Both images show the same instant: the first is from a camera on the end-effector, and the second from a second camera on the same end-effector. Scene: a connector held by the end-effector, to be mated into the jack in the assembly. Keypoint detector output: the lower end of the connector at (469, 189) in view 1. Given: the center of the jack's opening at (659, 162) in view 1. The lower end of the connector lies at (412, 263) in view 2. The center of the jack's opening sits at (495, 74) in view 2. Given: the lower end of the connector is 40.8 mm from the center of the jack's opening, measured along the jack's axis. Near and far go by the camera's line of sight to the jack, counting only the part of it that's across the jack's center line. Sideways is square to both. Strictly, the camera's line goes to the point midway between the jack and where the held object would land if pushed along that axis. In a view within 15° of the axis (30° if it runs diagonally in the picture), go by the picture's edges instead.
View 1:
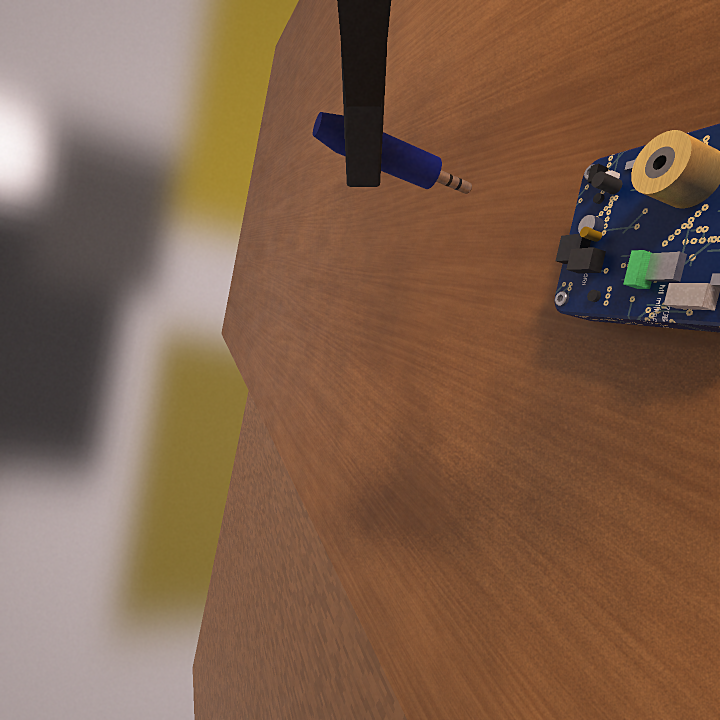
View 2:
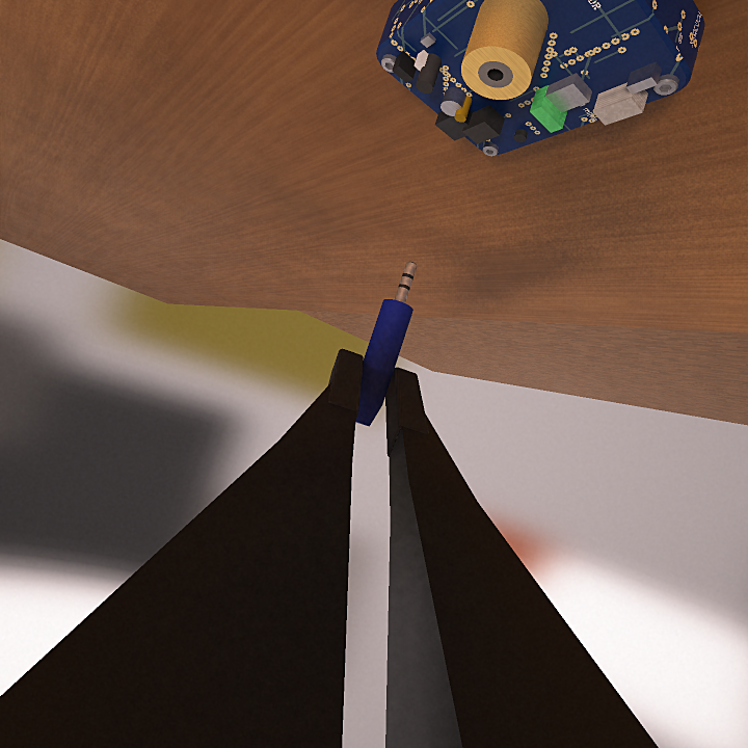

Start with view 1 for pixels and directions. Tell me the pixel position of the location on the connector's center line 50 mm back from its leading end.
(320, 125)
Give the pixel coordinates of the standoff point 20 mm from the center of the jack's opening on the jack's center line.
(609, 138)
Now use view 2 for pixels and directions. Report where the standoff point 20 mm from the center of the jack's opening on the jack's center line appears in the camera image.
(471, 148)
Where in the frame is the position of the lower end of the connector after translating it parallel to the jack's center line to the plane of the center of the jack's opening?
(451, 141)
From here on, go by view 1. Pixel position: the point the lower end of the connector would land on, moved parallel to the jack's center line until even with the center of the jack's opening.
(566, 223)
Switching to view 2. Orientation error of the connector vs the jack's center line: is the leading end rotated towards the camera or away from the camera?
Away
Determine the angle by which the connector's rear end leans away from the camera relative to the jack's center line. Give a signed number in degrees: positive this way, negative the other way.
-3
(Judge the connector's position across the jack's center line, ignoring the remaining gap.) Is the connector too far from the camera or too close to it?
Too far from the camera, by 32.5 mm.
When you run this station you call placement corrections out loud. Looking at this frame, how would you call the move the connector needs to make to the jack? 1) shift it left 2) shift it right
2
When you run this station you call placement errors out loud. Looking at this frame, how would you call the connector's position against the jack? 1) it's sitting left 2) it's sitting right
1
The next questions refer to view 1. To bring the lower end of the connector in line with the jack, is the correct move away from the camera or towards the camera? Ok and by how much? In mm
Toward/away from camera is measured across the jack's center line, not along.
Towards, 21.3 mm
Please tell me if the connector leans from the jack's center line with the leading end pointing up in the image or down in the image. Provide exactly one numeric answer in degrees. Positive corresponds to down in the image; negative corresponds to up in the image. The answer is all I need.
3
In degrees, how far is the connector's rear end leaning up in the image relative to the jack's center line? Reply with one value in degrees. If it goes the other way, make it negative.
3
